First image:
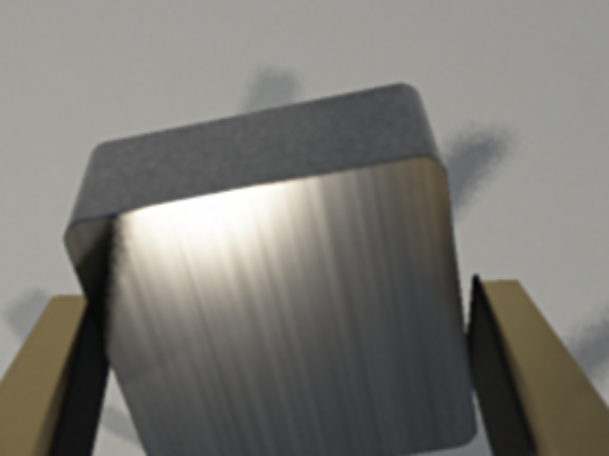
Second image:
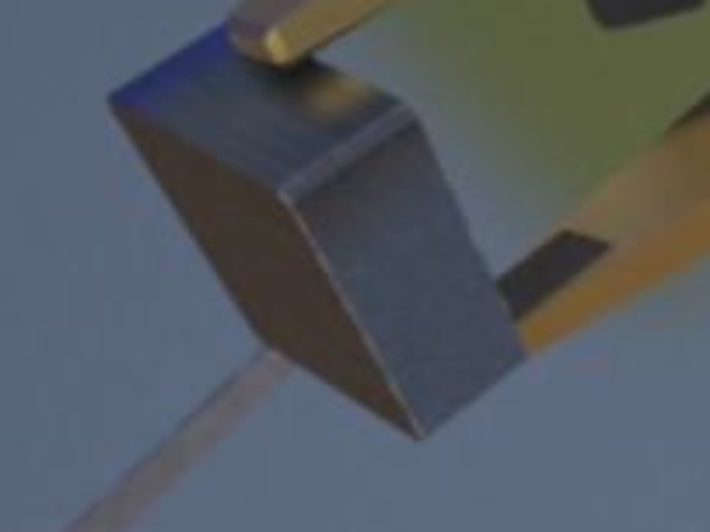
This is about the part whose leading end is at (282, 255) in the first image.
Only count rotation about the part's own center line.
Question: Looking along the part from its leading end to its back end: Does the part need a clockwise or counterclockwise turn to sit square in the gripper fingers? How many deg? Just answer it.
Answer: 9.9 deg counterclockwise
